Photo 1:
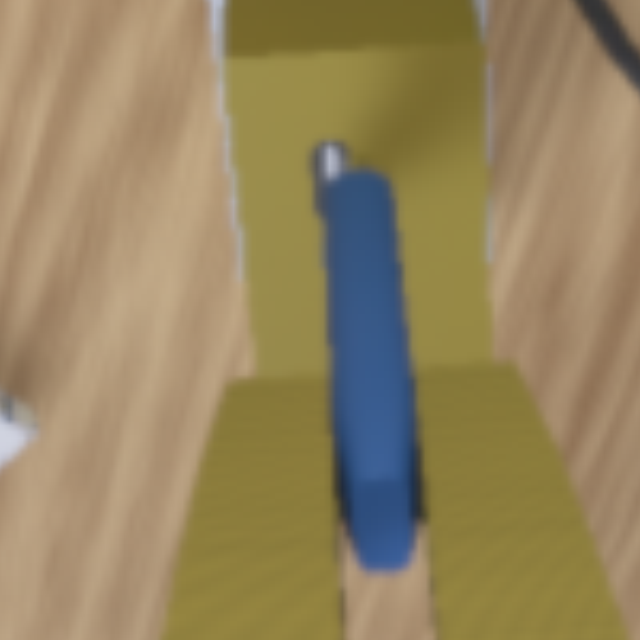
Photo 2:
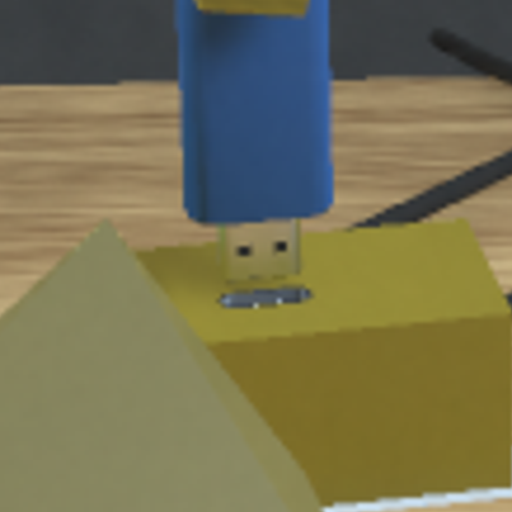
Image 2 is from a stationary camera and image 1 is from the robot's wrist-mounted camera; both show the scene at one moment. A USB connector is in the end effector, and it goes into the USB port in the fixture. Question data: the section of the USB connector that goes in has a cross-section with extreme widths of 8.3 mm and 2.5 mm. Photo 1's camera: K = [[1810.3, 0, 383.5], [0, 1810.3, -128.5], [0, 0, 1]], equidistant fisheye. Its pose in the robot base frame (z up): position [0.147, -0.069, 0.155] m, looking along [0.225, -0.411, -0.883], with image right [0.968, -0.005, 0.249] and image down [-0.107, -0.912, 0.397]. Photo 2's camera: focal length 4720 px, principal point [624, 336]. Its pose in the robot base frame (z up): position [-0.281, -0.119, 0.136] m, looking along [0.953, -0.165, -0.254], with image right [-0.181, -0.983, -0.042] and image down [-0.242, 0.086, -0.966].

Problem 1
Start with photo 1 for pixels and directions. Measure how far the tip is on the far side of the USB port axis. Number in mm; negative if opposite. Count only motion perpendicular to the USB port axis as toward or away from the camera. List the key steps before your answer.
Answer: Photo 1: tip at [357, 190], USB port at [332, 183]
Photo 2: tip at [261, 274], USB port at [265, 297]
Let g be the gap along the axis, d the offset away from photo 1's camera, and s the offset to the right in photo 1
s ≈ 2.2 mm
In photo 1 it looks 0.8 mm out along the axis: 0.57 g + 0.82 d - 0.01 s = 0.8
In photo 2 it looks 2.4 mm out along the axis: 0.9 g + 0.06 d + 0.42 s = 2.4
Solving: g = 1.6 mm, d = -0.1 mm
=> -0.1

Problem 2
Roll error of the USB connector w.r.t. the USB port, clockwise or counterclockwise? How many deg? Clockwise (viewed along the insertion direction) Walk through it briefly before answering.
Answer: Across its tip, its midline runs from [344, 191] to [371, 189]
Matched to the USB port, that would run from [344, 191] to [371, 189]
So it's rolled about 0°
=> 0°

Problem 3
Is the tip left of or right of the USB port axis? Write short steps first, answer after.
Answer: Tip at [357, 190], USB port at [332, 183]
Gap along the axis ≈ 1.6 mm
Pushed straight in, it lands at [357, 180]
Its miss has a component of 24.6 px right
Scale that way ≈ 10.99 px/mm
Offset = 24.6 / 10.99 = 2.2 mm
=> right
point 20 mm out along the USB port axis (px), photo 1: [339, 320]
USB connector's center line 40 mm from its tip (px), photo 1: [380, 501]
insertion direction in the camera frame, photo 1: [-0.05, -0.42, 0.91]
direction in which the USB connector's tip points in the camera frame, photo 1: [-0.05, -0.42, 0.91]
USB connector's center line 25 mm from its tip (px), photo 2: [253, 41]
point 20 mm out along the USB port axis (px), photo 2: [260, 111]
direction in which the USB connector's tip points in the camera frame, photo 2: [0.00, 0.90, 0.44]
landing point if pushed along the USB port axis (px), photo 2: [261, 288]
